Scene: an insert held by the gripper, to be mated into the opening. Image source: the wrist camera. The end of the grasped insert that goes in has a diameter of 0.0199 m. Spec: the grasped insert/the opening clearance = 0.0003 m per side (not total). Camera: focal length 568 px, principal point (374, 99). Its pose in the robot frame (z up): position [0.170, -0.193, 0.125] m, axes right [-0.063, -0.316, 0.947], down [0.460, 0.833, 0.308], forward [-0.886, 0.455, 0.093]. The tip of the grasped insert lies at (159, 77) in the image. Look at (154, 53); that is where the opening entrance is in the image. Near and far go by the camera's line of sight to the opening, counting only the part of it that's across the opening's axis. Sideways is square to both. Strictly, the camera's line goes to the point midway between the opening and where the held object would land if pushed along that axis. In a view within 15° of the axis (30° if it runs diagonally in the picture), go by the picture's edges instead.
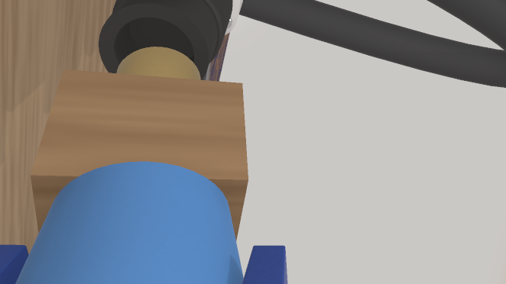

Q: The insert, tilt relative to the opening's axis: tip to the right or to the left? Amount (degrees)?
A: left, 11.8°
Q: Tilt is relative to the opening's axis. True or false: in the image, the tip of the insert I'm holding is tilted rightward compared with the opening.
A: False
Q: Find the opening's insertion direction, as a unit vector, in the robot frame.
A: [-0.99, 0.00, -0.16]
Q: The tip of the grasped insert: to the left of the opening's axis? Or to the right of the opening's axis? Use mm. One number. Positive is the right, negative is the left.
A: 3.8
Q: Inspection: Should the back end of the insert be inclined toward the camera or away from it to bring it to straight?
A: The back end should be inclined 5.5° toward the camera.
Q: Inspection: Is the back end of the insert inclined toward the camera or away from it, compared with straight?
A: The back end is inclined 5.5° away from the camera.
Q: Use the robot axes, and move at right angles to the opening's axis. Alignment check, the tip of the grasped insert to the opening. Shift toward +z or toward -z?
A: -z
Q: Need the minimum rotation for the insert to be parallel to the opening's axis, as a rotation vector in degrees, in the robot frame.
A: [1, 10, -8]
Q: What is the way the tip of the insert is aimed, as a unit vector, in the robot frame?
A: [-0.93, -0.14, -0.33]
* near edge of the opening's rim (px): (170, 22)
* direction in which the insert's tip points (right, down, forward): [-0.21, -0.65, 0.73]
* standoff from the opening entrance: 10.1 mm
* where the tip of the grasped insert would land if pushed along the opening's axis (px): (168, 59)
